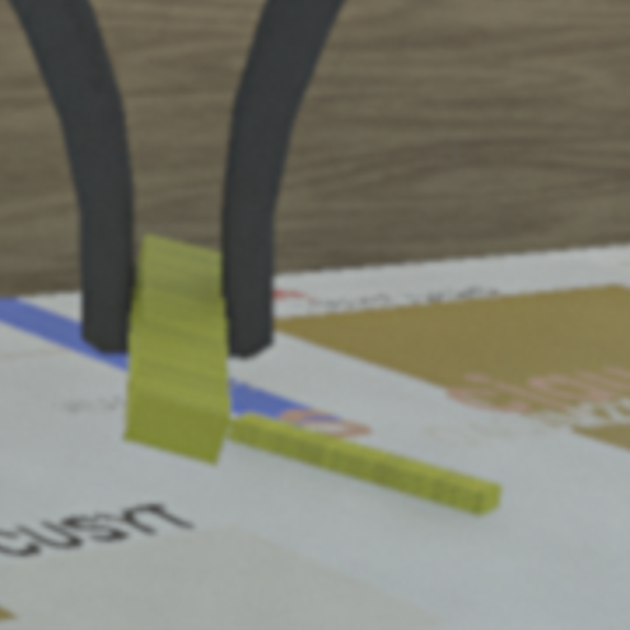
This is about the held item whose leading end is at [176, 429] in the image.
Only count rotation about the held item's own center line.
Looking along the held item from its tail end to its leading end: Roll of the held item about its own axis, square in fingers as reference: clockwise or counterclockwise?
counterclockwise
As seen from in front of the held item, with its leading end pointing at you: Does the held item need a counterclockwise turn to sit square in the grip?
yes
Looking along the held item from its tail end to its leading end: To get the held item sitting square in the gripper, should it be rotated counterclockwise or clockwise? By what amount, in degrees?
clockwise, 15°
